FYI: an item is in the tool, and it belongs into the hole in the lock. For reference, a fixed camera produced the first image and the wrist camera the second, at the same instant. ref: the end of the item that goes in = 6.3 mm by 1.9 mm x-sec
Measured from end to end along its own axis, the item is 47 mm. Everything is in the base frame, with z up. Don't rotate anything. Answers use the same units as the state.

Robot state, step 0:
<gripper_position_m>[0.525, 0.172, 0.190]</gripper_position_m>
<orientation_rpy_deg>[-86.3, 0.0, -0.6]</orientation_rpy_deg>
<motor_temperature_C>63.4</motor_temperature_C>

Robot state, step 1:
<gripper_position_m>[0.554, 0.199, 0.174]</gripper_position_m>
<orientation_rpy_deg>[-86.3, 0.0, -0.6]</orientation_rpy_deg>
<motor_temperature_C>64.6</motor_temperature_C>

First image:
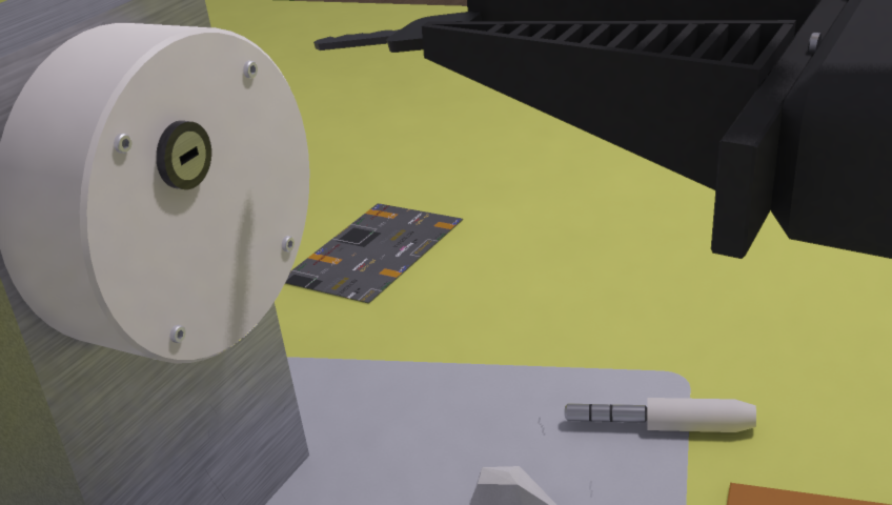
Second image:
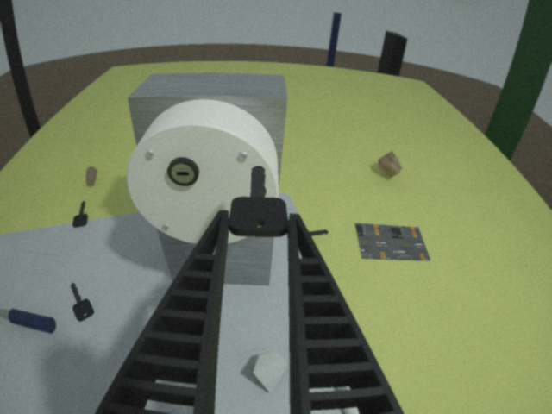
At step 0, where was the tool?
[0.525, 0.172, 0.190]
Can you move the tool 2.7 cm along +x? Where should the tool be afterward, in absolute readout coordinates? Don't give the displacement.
[0.581, 0.199, 0.174]
